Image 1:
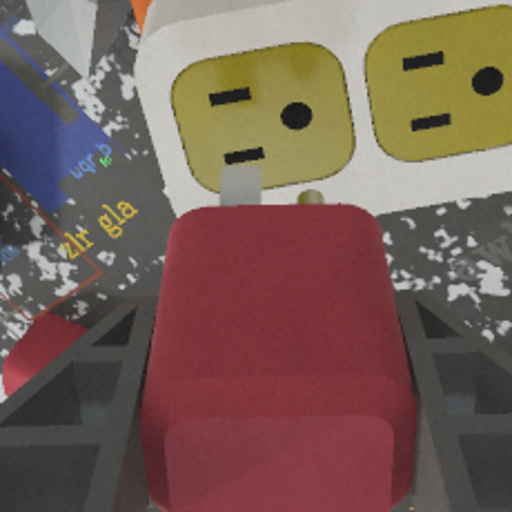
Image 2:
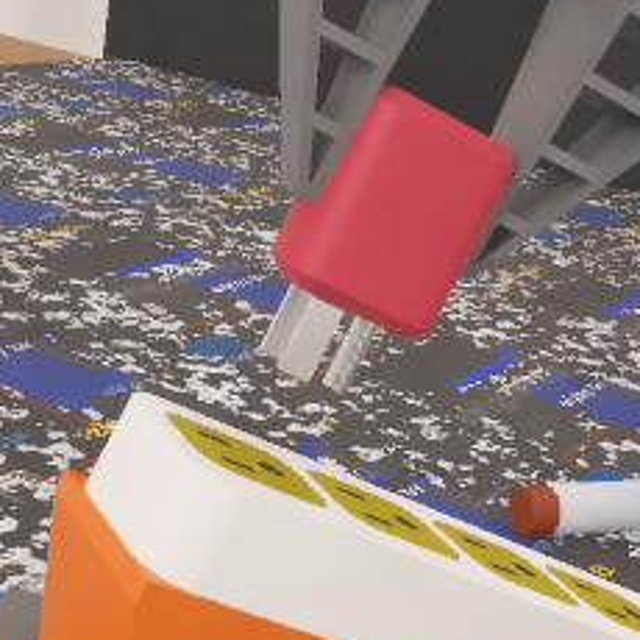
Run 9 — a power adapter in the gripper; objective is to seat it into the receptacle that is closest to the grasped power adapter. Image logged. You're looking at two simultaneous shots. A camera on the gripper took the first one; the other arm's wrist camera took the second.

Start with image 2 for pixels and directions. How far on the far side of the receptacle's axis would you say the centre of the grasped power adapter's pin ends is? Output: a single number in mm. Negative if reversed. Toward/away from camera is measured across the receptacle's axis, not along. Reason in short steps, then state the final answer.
Image 2: tip at (305, 377), receptacle at (247, 459)
Image 1: tip at (274, 200), receptacle at (264, 121)
Let g be the gap along the axis, d the offset away from image 2's camera, and s the offset to the right in image 2
s ≈ 2.3 mm
In image 2 it looks 18.7 mm out along the axis: 0.98 g + 0.19 d = 18.7
In image 1 it looks 13.0 mm out along the axis: 0.5 g - 0.8 d + 0.35 s = 13.0
Solving: g = 19.7 mm, d = -3.0 mm
Answer: -3.0

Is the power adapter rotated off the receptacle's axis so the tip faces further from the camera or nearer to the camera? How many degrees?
0°

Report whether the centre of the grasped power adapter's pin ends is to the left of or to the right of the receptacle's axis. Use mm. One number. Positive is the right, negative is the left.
2.3

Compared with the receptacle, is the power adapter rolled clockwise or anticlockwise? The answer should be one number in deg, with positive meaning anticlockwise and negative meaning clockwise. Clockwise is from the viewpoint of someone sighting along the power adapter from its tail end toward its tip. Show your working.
Across its tip, its midline runs from (268, 360) to (342, 394)
Matched to the receptacle, that would run from (271, 363) to (339, 391)
So it's rolled about 10° clockwise
Answer: -10
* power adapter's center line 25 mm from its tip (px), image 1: (276, 301)
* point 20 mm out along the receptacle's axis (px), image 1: (268, 183)
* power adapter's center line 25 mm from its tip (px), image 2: (366, 257)
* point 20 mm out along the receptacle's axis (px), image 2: (296, 368)
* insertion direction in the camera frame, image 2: [-0.47, 0.86, 0.20]
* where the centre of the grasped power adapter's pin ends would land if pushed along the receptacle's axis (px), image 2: (256, 468)
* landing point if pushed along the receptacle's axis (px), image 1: (270, 139)
